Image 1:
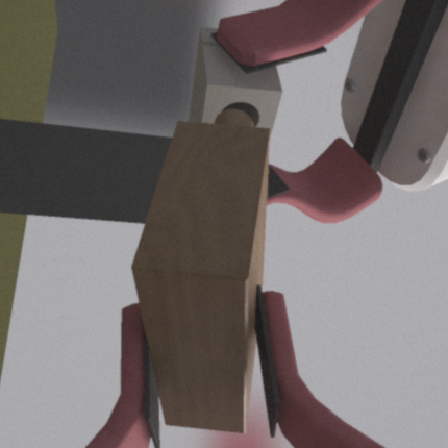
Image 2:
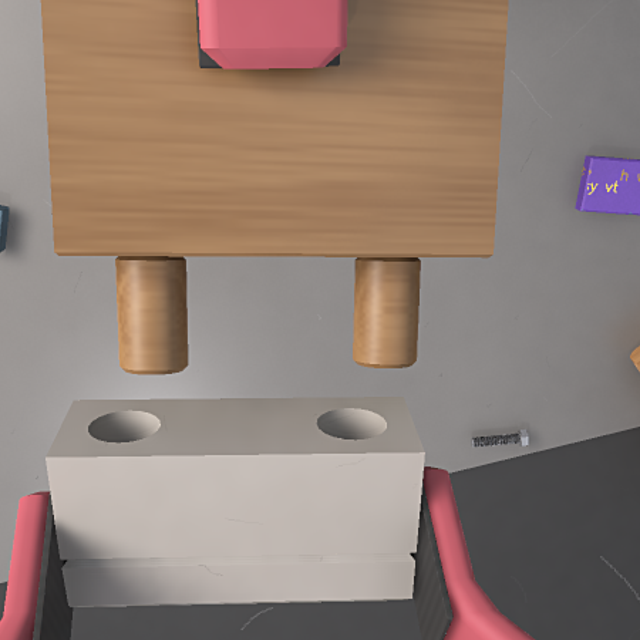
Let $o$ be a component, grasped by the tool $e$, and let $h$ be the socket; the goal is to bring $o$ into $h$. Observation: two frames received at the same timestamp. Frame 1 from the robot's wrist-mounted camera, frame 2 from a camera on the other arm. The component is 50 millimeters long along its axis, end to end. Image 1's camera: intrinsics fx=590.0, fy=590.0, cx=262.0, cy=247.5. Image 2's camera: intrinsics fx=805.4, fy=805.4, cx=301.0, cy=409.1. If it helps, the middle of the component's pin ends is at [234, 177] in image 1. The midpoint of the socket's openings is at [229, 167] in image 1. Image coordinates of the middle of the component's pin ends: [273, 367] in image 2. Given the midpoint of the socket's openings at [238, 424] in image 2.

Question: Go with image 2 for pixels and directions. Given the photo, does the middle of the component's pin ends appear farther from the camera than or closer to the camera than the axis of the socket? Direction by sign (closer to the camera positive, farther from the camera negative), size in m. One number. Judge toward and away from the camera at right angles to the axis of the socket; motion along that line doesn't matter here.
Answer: 0.000
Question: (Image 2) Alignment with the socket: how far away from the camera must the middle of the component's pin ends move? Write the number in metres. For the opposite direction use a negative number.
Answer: 0.000
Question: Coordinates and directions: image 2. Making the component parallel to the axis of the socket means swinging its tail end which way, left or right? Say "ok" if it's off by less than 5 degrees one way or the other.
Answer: ok
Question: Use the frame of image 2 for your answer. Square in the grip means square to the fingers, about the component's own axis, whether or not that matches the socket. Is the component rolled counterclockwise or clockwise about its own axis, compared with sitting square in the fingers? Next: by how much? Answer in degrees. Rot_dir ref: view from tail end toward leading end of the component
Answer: 0 degrees
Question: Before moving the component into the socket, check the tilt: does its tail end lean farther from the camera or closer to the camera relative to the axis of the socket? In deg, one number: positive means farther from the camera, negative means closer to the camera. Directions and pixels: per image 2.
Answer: 13
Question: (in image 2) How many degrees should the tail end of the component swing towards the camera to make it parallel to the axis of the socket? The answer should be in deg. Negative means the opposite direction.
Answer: 13
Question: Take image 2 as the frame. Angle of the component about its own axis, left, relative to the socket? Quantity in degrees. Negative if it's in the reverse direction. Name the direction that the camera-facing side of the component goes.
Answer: -10
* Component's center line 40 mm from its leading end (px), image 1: [207, 321]
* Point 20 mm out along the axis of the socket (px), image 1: [237, 229]
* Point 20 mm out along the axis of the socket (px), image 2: [235, 277]
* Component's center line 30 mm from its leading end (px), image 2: [273, 120]
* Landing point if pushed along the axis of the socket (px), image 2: [273, 423]
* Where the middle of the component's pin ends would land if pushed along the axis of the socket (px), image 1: [231, 153]
